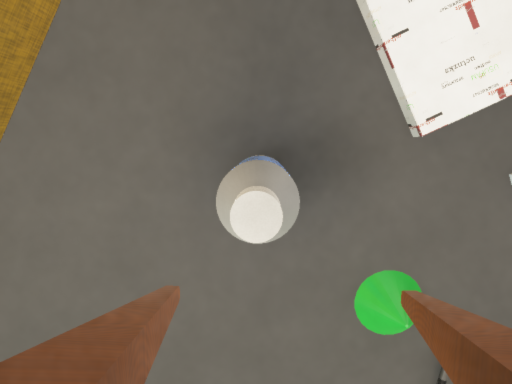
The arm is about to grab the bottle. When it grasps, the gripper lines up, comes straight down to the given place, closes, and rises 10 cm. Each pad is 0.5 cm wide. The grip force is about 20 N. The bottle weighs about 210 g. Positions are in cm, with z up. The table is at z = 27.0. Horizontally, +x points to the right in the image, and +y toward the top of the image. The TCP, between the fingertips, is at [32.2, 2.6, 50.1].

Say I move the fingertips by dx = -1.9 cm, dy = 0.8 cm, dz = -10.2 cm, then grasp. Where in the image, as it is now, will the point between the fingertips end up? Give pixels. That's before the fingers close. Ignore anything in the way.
[245, 210]

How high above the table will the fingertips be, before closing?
13.0 cm

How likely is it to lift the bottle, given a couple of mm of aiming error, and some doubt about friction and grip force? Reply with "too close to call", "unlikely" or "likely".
likely

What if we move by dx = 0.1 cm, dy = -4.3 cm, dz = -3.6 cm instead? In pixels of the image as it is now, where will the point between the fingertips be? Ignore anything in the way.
[285, 353]

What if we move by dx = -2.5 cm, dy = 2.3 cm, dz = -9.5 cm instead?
[234, 187]

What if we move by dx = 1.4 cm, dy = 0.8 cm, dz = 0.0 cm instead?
[334, 271]

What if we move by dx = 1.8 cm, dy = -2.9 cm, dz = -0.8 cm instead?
[337, 363]
